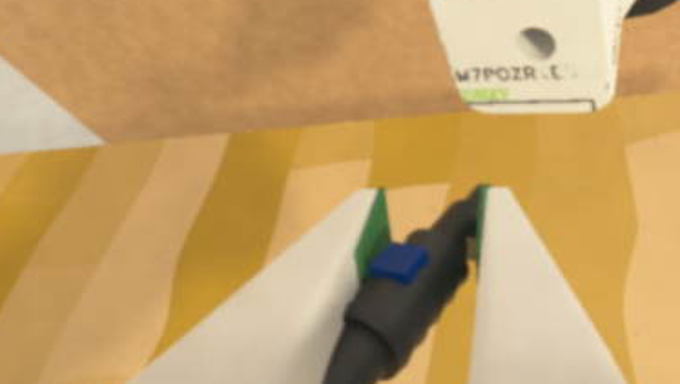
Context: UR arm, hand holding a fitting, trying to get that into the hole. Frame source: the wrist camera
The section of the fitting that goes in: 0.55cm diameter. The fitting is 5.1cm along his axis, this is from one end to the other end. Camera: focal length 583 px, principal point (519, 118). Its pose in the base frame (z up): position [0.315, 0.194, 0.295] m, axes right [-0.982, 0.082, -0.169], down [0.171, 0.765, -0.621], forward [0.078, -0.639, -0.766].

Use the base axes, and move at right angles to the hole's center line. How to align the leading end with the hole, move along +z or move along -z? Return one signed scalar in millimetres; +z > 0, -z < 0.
+30
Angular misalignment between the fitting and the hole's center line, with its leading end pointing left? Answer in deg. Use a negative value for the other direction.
-15
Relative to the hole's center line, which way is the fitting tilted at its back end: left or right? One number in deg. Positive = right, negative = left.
-15
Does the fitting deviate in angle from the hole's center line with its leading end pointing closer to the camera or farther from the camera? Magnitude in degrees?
Farther, 13°
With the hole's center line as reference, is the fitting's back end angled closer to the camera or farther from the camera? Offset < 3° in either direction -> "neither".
Closer
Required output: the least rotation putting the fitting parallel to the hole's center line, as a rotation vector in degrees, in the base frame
[-17, 2, 10]
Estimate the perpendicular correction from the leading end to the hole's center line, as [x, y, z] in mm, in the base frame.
[-13.0, -2.1, 30.2]
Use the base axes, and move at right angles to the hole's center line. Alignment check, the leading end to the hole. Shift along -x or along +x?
-x
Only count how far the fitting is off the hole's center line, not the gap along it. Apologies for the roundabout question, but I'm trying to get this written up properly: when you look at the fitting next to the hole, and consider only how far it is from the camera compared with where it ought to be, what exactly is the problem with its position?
It's too far from the camera
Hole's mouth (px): (535, 45)
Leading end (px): (486, 196)
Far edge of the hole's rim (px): (530, 60)
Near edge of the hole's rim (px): (540, 28)
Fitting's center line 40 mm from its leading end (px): (343, 373)
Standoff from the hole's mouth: 2 mm
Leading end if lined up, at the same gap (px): (533, 53)
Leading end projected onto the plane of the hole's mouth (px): (489, 188)
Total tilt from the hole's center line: 19°
